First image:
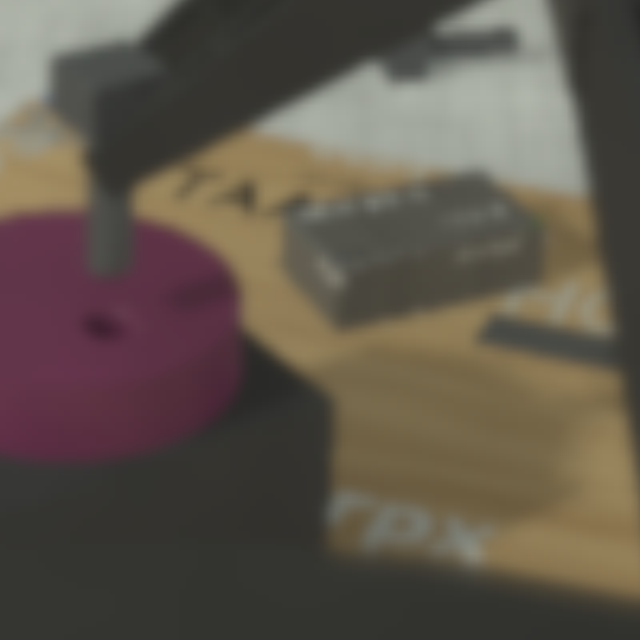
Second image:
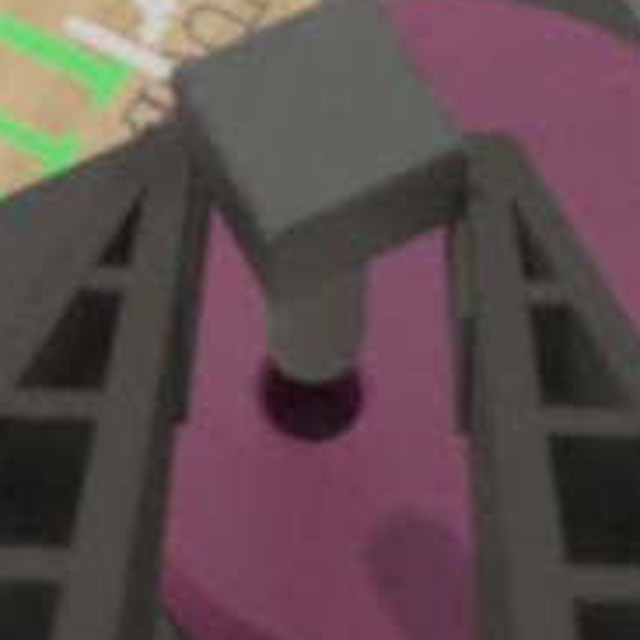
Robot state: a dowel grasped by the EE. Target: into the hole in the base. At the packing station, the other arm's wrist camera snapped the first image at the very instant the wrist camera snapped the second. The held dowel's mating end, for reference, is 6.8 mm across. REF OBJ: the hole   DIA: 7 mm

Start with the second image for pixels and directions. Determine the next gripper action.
It's lined up and straight, so guide it straight in.
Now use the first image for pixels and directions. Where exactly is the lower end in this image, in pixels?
(109, 270)
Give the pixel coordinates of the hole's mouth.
(109, 324)
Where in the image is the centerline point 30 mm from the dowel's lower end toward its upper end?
(109, 82)
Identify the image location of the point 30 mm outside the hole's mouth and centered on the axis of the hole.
(109, 140)
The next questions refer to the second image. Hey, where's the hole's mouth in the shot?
(313, 391)
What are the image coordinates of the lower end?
(314, 339)
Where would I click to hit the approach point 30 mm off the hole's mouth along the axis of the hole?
(318, 200)
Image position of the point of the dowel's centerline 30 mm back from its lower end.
(318, 131)
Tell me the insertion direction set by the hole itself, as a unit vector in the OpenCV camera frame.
[0.01, 0.54, 0.84]
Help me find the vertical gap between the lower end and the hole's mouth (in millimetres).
9.0 mm
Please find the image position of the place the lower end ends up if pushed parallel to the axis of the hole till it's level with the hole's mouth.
(312, 391)
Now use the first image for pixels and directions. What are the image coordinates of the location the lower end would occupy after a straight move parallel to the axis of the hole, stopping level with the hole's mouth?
(109, 324)
